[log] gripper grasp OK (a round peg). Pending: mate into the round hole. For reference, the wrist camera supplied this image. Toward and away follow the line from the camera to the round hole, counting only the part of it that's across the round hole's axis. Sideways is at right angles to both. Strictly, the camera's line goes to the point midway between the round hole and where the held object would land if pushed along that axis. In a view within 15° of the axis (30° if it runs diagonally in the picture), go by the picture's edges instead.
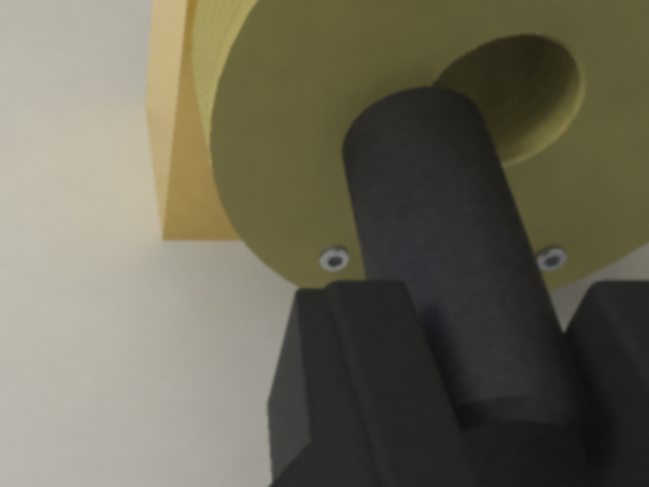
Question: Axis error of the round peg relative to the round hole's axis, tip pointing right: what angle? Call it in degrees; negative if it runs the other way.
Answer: 6

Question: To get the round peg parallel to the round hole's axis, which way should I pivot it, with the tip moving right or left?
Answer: Left

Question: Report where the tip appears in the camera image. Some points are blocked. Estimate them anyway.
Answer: (410, 136)

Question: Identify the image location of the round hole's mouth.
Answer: (500, 106)

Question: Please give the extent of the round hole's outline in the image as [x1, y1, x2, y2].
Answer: [422, 38, 581, 167]

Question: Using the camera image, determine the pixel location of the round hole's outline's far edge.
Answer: (524, 156)

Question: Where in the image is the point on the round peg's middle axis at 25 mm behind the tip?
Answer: (448, 272)

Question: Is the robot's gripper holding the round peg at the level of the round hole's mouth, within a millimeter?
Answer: Yes

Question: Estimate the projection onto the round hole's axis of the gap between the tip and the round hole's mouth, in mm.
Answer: 0.9 mm

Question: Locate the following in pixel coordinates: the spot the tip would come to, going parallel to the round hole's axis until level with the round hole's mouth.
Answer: (408, 132)

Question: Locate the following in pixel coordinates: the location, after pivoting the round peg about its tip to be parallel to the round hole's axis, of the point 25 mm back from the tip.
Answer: (469, 262)
